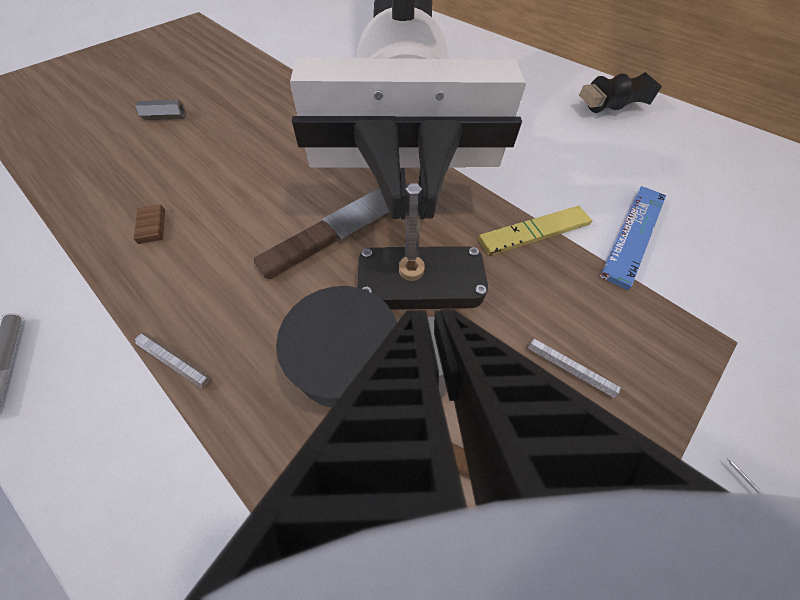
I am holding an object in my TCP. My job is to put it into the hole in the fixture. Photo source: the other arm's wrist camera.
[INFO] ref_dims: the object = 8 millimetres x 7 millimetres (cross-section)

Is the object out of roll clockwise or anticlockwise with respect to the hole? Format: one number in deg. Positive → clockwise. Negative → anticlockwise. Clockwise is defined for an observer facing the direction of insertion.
1
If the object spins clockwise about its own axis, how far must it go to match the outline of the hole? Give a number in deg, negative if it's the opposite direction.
-1
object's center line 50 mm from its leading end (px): (413, 192)
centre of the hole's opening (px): (411, 265)
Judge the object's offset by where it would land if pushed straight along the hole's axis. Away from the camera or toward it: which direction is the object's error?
Away from the camera.
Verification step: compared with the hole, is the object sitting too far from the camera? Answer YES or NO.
YES
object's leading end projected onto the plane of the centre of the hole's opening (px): (411, 263)
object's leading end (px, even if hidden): (411, 255)
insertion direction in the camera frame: [-0.03, 0.51, 0.86]
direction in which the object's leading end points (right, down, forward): [0.01, 0.51, 0.86]
